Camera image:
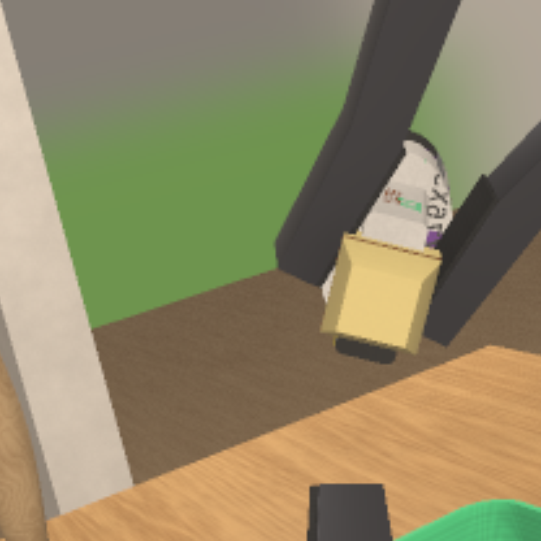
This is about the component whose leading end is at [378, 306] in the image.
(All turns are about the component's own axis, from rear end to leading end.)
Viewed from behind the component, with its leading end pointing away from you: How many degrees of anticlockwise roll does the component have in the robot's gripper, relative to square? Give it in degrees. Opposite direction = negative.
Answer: -16
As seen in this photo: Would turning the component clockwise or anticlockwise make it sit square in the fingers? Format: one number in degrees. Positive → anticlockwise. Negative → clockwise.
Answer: -16
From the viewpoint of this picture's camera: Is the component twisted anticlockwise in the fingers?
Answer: yes
